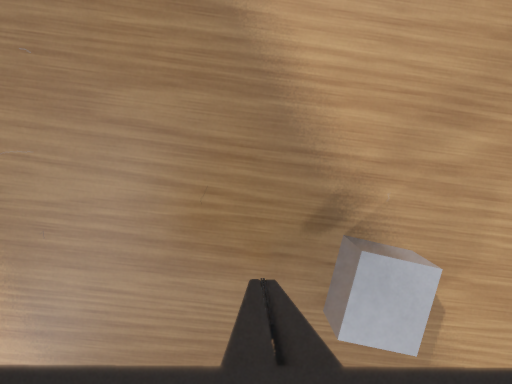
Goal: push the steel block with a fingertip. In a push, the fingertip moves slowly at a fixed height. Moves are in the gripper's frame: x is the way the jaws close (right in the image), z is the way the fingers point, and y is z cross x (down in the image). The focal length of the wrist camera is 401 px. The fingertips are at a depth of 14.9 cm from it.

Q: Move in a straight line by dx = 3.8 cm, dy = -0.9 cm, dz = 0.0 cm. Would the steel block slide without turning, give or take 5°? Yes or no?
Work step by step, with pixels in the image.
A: The push goes from (262, 283) to (366, 261).
In the image, it goes mostly right.
The center of mass is at (377, 291).
The push's line passes above the center of mass.
Pushing right, above the center of mass, turns it clockwise.
Answer: No
